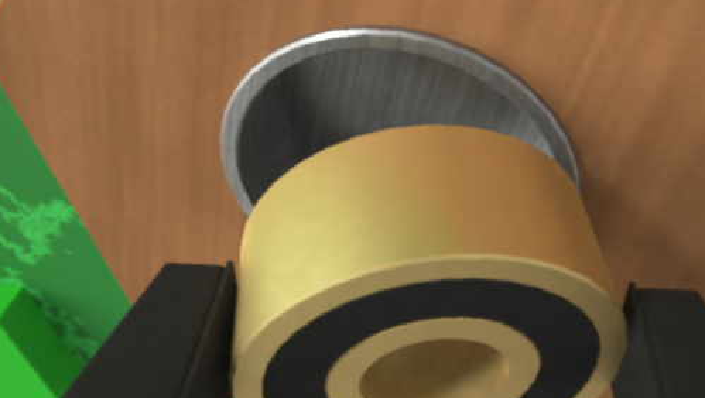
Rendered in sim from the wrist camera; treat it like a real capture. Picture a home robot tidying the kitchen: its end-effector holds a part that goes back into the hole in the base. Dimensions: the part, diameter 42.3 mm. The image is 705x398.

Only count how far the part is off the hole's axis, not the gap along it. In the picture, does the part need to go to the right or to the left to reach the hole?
It needs to go to the left.
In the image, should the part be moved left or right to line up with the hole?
Left
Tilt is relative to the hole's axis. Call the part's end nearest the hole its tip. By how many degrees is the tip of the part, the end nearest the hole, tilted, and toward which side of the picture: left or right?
17° to the left
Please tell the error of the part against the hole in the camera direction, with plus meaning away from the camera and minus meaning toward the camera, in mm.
+1.6 mm
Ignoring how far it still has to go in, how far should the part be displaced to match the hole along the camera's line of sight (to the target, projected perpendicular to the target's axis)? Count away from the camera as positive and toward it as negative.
-1.6 mm
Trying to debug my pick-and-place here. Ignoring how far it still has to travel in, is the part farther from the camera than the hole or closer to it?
Farther
